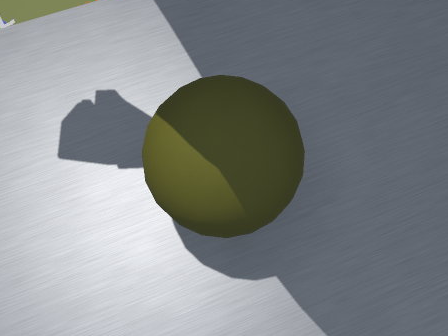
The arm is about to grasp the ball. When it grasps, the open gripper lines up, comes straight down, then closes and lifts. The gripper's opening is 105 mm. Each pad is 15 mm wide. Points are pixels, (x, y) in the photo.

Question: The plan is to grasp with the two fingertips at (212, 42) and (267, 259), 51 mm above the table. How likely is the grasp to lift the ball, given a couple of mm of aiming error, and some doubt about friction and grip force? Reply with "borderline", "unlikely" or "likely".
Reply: borderline
